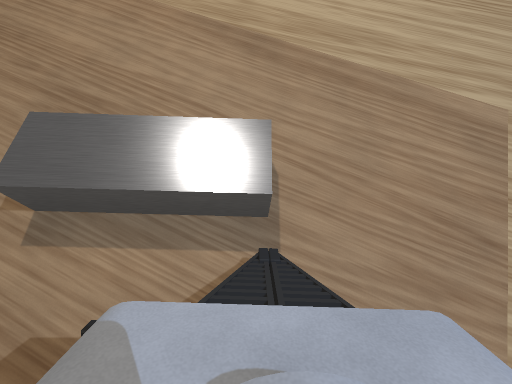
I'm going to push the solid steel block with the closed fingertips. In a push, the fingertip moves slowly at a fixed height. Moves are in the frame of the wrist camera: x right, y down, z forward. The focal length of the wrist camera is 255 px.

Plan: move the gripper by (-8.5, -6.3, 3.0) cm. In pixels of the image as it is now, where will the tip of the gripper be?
(144, 158)

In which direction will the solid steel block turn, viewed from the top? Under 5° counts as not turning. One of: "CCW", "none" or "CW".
CCW

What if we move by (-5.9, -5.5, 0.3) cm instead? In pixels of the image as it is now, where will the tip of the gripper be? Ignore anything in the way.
(167, 165)

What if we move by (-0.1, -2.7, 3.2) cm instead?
(264, 209)

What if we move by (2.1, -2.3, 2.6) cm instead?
(295, 215)
